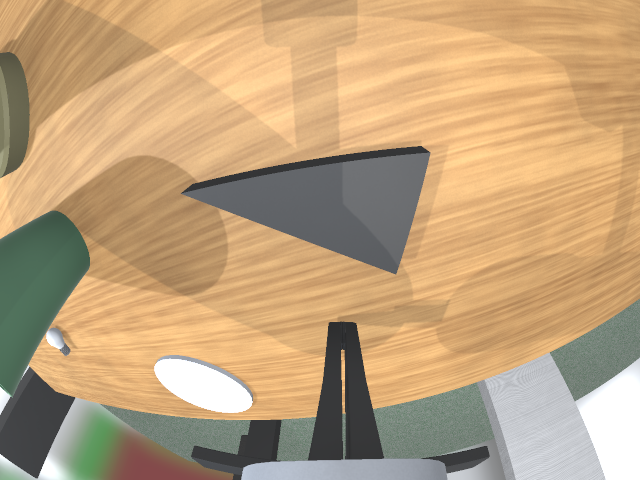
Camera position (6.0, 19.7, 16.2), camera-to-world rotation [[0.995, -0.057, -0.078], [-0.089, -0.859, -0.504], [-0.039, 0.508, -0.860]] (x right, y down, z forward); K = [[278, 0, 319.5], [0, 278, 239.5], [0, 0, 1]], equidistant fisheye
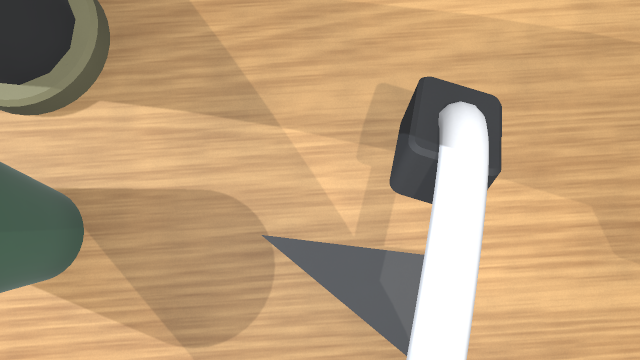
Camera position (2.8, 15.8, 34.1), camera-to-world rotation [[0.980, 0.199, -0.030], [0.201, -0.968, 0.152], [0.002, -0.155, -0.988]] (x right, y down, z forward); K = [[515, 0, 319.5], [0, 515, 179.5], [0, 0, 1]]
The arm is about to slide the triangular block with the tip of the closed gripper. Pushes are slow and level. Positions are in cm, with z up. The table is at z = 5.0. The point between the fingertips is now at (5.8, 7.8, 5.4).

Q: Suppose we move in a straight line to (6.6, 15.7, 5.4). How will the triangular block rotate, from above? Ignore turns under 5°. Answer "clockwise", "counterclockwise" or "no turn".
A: counterclockwise
